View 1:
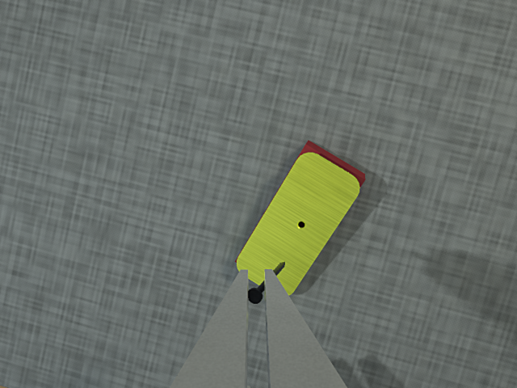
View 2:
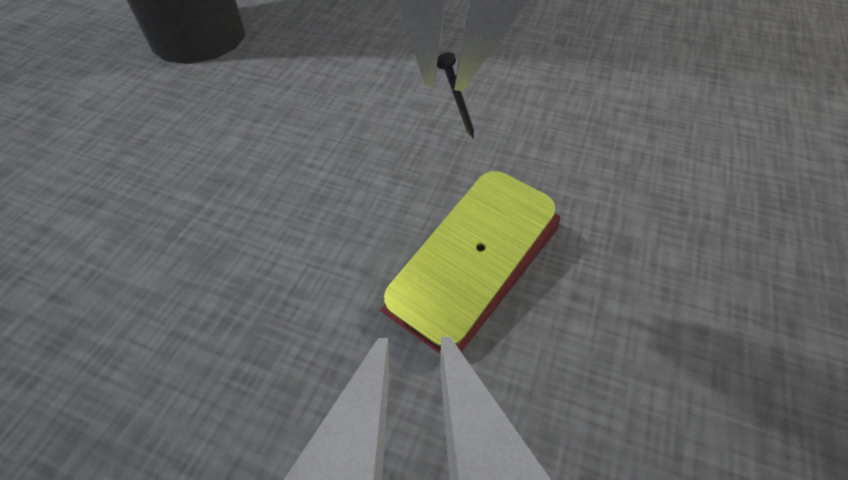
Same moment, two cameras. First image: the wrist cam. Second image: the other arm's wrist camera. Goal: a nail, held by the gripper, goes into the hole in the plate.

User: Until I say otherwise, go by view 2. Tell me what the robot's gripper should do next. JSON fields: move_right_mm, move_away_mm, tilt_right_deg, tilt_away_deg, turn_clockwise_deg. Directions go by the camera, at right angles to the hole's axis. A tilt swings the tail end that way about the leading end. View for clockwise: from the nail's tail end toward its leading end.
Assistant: {"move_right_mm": 1.7, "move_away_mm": -3.3, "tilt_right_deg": 12, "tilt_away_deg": -1, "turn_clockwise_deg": 0}
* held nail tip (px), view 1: (284, 261)
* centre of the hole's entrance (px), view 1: (301, 225)
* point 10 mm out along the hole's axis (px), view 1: (300, 230)
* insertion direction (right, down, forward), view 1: [0.16, -0.19, 0.97]
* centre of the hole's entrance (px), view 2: (480, 246)
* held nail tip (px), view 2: (473, 138)
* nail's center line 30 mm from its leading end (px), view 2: (446, 62)
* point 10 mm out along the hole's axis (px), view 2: (480, 234)
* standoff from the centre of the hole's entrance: 62.8 mm
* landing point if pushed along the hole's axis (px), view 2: (476, 240)
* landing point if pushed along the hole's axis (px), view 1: (297, 219)

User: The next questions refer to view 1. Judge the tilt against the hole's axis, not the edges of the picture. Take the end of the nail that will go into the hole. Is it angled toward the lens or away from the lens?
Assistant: Toward the lens

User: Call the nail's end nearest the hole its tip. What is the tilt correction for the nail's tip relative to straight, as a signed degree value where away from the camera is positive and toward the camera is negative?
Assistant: +4°
